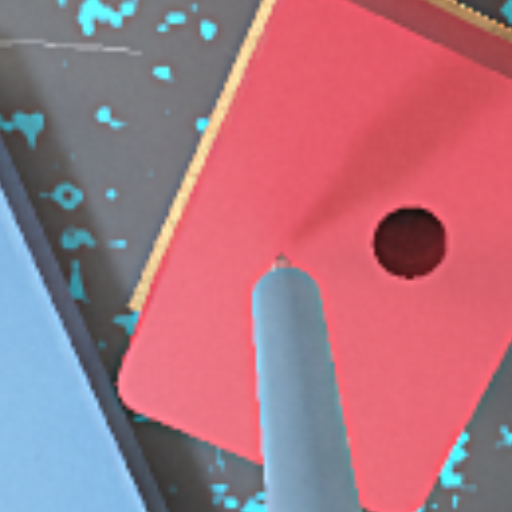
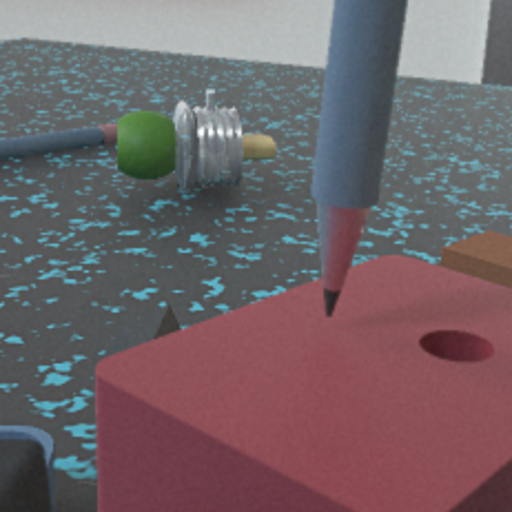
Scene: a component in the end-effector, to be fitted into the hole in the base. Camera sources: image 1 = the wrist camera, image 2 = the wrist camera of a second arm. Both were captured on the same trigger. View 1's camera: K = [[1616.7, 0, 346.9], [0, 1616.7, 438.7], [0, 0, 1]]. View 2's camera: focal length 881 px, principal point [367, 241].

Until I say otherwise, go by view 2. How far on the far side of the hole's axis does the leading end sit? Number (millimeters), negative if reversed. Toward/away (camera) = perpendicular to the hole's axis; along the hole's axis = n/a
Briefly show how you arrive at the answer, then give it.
View 2: leading end at [328, 315], hole at [456, 345]
View 1: leading end at [281, 257], hole at [410, 242]
Let g be the gap along the axis, d the offset away from view 2's camera, and s the offset to the right in view 2
s ≈ -21.2 mm
In view 2 it looks 2.2 mm out along the axis: 0.91 g + 0.41 d + 0.03 s = 2.2
In view 1 it looks -1.2 mm out along the axis: 0.28 g - 0.96 d + 0.03 s = -1.2
Solving: g = 2.5 mm, d = 1.3 mm
Final answer: 1.3

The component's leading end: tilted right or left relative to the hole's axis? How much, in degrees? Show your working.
Leading end at [328, 315]
30 mm back along its center line: [352, 138]
If it were straight, that would be at [341, 134]
The difference has a component of 12.5 px right
At about 6.54 px/mm, that's 12.5 / 6.54 = 1.9 mm
Its rear end leans asin(1.9 / 30) = 4° that way, so its leading end points left
Final answer: 4° left

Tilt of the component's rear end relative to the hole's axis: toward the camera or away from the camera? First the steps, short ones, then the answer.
Leading end at [328, 315]
30 mm back along its center line: [352, 138]
If it were straight, that would be at [341, 134]
The difference has a component of 1.8 px toward the camera
At about 1.37 px/mm, that's 1.8 / 1.37 = 1.3 mm
Its rear end leans asin(1.3 / 30) = 2° that way, so its leading end points away from the camera
Final answer: toward

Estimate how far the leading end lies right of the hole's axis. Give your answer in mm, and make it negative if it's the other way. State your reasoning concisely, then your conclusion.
Leading end at [328, 315], hole at [456, 345]
Gap along the axis ≈ 2.6 mm
Pushed straight in, it lands at [327, 329]
Its miss has a component of 129.9 px left
Scale that way ≈ 6.12 px/mm
Offset = 129.9 / 6.12 = 21.2 mm
Final answer: -21.2

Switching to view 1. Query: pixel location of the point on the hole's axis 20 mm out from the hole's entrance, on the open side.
[416, 278]

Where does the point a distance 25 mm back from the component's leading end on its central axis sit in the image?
[288, 310]

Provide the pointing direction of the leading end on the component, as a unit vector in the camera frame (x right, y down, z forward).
[-0.08, -0.42, 0.91]

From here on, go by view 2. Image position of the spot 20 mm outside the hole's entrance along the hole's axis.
[470, 228]

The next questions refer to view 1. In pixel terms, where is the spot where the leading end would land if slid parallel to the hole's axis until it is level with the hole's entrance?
[281, 253]

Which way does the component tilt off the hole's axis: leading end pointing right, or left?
left

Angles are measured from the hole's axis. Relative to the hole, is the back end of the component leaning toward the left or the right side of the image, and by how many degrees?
Toward the right side, 4 degrees
